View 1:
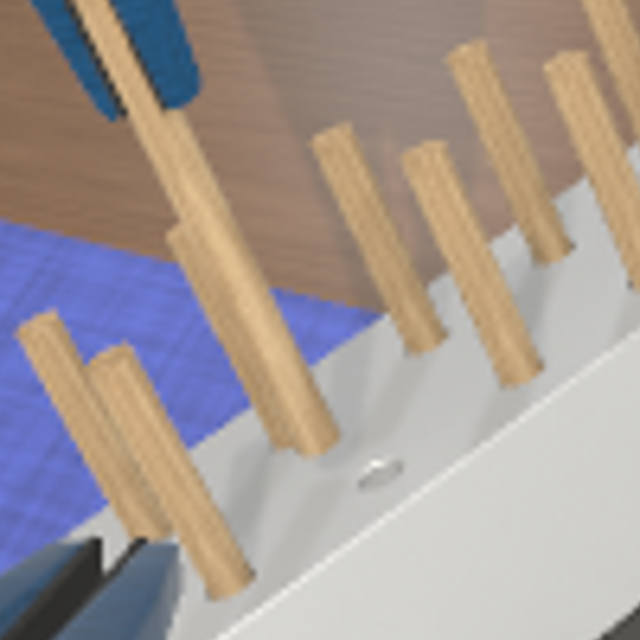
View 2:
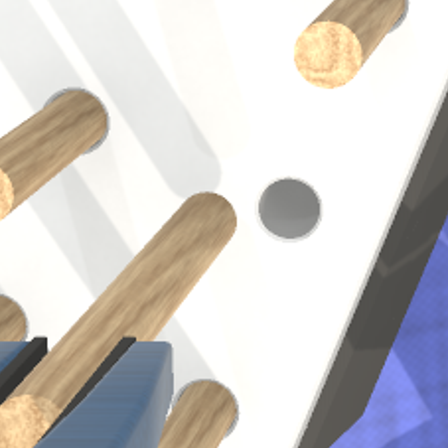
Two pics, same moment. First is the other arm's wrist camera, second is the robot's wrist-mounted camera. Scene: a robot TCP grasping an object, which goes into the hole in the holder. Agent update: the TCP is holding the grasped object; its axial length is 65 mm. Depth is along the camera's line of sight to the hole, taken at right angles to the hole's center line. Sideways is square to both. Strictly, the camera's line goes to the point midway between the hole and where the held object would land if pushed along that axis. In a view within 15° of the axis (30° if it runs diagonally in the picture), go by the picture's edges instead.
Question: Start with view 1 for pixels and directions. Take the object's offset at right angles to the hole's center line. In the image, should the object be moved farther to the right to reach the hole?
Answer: Yes

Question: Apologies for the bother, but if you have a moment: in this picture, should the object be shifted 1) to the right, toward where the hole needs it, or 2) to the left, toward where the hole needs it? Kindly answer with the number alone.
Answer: 1

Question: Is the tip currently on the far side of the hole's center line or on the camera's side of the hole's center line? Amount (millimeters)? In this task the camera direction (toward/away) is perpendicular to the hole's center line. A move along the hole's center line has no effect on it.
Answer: far side, 5.5 mm

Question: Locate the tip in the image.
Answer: (319, 444)

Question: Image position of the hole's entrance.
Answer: (379, 473)

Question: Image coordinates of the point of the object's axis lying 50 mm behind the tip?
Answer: (149, 99)

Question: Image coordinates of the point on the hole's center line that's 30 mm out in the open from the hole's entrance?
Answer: (280, 272)

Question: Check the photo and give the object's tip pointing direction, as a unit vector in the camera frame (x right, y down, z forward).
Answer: [0.35, 0.85, 0.41]

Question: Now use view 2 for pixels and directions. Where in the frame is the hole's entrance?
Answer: (288, 209)

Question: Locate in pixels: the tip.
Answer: (207, 220)

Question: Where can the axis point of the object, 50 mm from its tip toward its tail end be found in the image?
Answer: (83, 370)

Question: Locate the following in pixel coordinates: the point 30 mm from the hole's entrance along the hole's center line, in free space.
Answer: (235, 287)

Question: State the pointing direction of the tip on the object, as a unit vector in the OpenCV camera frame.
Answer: [0.00, -0.15, 0.99]

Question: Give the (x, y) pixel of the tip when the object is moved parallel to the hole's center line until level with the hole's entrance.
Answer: (216, 209)

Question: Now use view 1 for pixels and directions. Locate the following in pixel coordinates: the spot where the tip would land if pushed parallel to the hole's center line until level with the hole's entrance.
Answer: (335, 474)

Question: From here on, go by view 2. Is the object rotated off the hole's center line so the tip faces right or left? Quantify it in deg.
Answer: 0°
